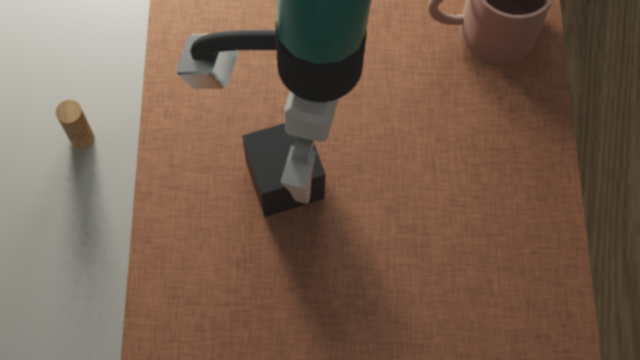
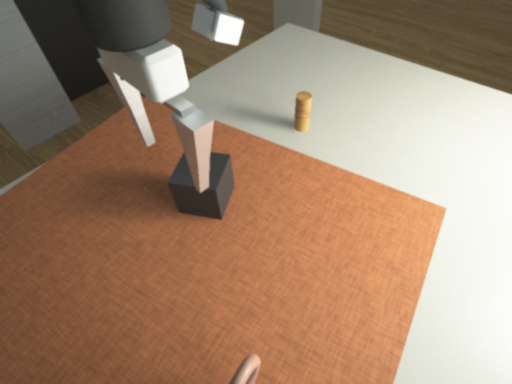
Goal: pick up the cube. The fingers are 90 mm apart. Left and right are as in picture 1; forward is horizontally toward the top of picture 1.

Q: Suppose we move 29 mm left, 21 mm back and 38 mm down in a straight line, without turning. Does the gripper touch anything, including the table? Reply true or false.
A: true
